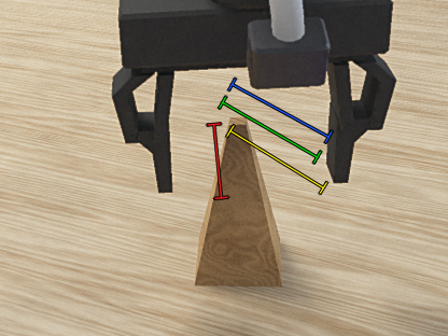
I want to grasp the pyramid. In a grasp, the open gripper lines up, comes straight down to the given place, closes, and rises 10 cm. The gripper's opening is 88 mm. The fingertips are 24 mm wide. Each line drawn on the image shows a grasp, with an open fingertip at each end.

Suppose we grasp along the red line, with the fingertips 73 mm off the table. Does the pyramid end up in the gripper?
Yes.
